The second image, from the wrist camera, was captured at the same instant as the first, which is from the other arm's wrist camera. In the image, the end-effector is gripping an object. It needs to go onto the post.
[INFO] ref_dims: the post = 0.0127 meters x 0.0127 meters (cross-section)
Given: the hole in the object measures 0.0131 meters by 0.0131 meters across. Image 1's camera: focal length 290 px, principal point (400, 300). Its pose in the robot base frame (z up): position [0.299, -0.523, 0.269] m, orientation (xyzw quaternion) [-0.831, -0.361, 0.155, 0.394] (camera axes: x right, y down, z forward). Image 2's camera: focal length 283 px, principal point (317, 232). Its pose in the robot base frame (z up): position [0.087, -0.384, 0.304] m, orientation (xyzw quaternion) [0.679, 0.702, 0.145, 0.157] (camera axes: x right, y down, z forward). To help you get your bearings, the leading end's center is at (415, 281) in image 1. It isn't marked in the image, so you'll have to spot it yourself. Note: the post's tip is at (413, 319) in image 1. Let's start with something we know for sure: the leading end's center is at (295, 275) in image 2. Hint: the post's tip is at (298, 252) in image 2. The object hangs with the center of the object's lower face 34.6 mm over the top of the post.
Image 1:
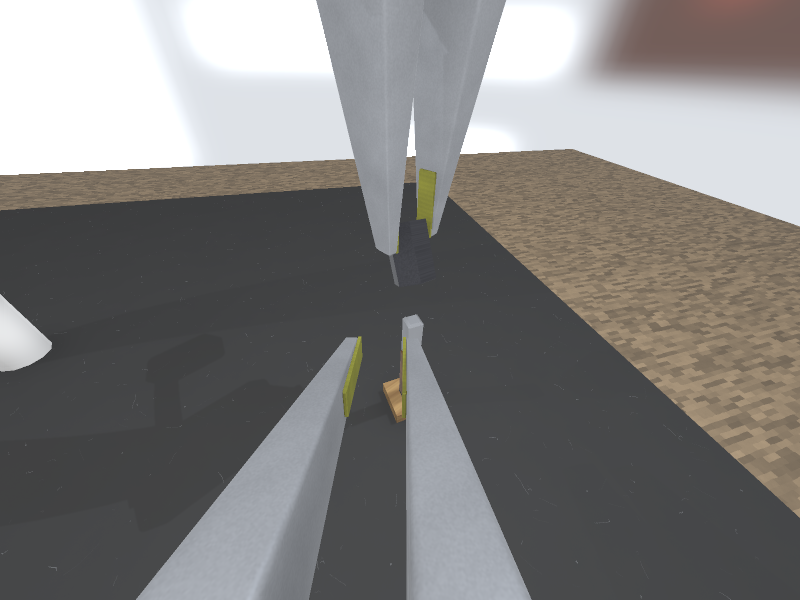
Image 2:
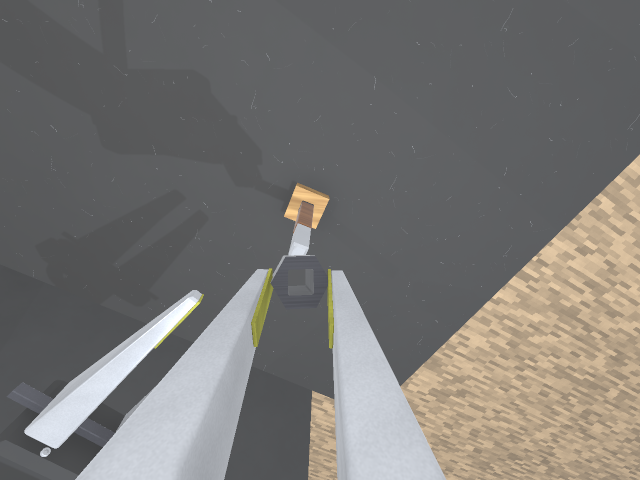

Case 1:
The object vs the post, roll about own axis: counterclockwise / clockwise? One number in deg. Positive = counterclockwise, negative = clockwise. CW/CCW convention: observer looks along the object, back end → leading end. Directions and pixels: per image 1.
22
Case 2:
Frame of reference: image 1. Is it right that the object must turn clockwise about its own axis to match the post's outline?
Yes
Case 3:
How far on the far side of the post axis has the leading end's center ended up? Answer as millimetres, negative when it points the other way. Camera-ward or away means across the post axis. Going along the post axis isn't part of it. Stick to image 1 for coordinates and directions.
2
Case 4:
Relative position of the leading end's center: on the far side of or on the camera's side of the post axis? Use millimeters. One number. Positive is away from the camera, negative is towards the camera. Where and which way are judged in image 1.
2
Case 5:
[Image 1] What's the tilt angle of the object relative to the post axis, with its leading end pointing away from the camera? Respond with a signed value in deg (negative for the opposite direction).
-26
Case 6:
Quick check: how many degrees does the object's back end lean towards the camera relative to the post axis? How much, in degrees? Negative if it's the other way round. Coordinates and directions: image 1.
-26
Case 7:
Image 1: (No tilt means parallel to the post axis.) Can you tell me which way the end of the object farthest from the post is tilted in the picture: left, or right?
Left
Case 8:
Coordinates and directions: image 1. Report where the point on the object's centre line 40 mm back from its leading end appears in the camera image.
(404, 224)
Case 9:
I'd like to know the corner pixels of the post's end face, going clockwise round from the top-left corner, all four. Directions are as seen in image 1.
(404, 316), (416, 313), (422, 322), (409, 325)
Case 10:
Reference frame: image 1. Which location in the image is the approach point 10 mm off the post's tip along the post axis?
(413, 309)
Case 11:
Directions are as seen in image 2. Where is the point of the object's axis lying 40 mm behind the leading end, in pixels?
(300, 282)
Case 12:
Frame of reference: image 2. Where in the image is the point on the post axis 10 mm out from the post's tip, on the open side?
(297, 259)
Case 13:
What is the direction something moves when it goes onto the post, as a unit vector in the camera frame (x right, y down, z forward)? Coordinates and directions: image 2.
[0.02, -0.42, 0.91]
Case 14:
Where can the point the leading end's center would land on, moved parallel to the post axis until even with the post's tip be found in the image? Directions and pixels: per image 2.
(299, 250)
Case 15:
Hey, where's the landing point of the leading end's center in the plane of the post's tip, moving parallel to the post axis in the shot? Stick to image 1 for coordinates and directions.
(412, 317)
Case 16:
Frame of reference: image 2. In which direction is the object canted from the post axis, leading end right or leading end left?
Left
